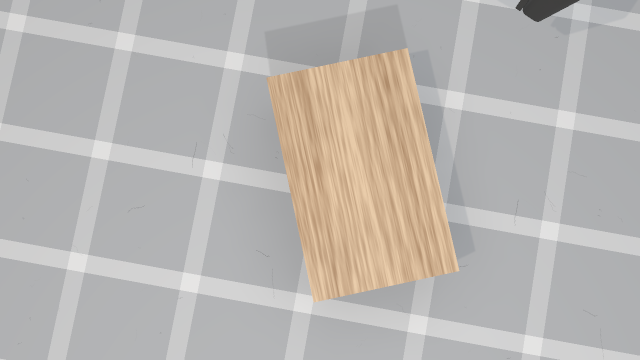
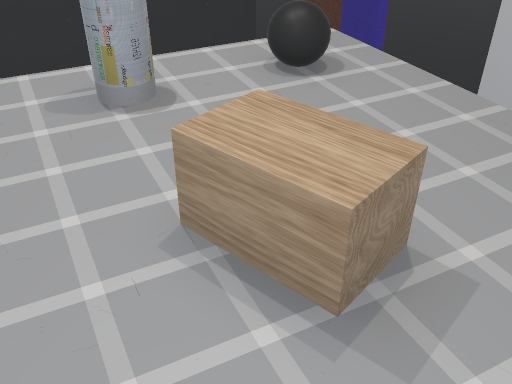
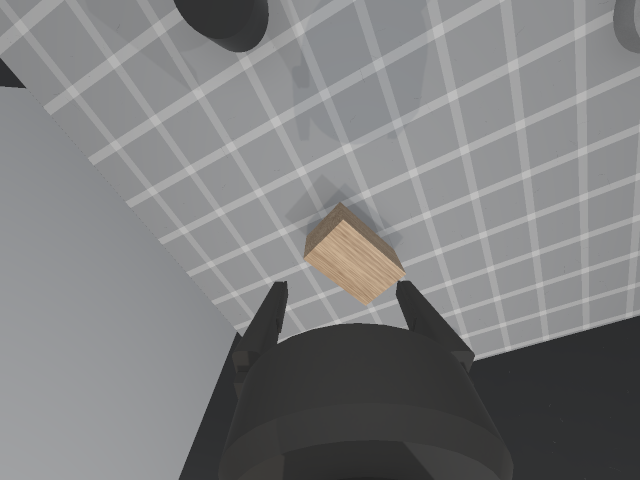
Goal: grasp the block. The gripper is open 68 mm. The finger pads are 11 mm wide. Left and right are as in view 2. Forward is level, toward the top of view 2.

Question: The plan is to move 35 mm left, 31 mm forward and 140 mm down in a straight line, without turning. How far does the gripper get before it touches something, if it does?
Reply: About 116 mm
